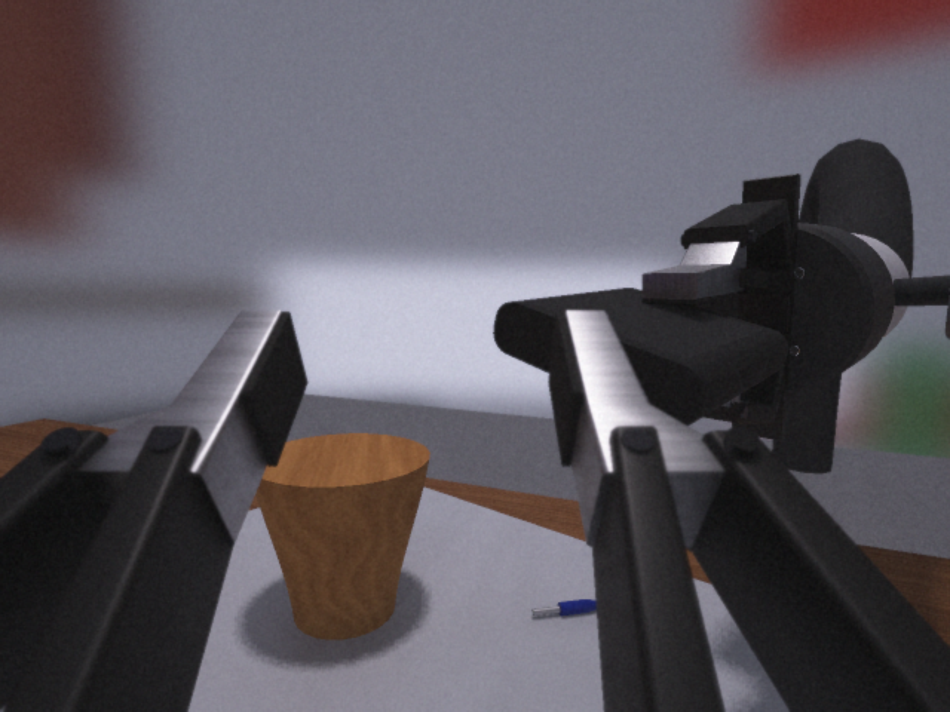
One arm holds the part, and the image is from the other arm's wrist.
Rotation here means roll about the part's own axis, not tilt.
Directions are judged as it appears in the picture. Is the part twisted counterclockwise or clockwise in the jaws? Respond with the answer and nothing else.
Clockwise
